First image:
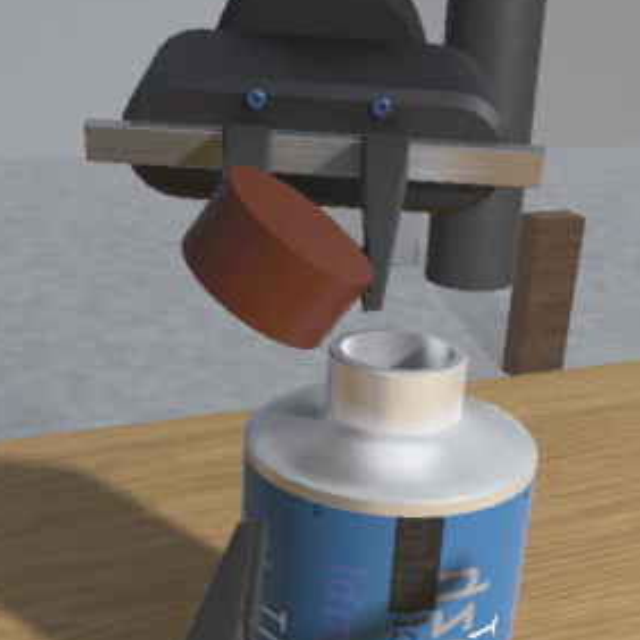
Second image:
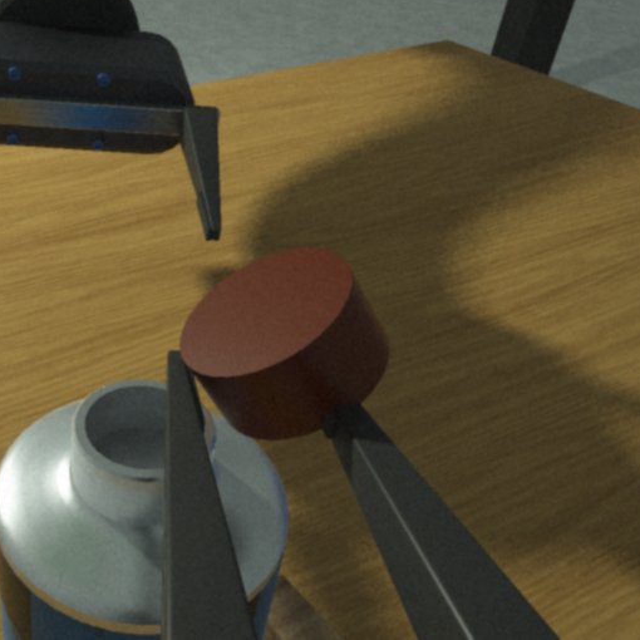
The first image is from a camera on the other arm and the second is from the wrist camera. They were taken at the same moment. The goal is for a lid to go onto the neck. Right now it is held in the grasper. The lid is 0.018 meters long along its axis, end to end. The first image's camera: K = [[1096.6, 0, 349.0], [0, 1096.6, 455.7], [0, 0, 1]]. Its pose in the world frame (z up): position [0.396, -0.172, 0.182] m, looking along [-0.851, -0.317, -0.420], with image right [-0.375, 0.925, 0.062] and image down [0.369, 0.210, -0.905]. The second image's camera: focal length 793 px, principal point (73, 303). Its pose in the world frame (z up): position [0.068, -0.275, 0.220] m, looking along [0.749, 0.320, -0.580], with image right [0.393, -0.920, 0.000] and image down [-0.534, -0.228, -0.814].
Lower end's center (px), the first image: (253, 290)
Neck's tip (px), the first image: (398, 349)
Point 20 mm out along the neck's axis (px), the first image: (405, 258)
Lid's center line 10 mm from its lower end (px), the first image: (281, 254)
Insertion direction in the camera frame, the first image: [-0.06, 0.91, 0.42]
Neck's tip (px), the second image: (143, 425)
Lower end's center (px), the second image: (301, 372)
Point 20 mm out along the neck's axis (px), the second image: (149, 349)
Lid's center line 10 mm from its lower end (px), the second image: (279, 337)
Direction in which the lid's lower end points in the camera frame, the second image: [0.55, 0.73, 0.41]
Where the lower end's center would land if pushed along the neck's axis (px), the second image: (291, 416)
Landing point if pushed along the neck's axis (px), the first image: (252, 345)
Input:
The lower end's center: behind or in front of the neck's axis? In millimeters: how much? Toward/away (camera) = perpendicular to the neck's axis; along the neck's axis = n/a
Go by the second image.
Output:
10.1 mm behind
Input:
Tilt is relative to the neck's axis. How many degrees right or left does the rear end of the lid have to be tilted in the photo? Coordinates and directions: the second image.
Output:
34° right.
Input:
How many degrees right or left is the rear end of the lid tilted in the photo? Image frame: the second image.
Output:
34° left.
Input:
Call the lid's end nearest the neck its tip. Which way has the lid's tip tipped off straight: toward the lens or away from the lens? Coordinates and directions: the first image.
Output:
Away from the lens, by 5°.
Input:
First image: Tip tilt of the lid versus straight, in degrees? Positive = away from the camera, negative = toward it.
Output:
+5°
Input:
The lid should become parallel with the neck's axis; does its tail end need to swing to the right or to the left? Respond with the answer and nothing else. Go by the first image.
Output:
Left
